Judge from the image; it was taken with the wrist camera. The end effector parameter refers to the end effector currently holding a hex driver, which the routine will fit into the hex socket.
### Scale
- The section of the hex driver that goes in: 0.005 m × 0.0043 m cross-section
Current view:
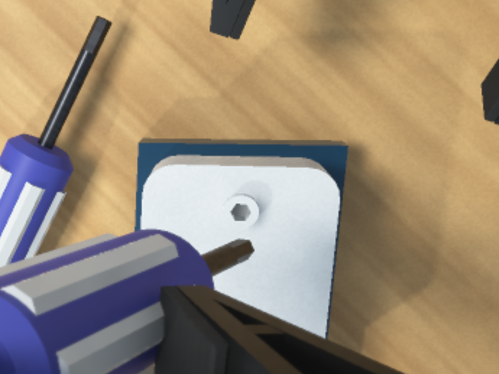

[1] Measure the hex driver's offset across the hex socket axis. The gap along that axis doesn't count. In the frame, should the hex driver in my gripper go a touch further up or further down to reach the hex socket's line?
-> up
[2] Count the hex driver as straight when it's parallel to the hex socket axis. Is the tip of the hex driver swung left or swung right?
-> It's swung right.
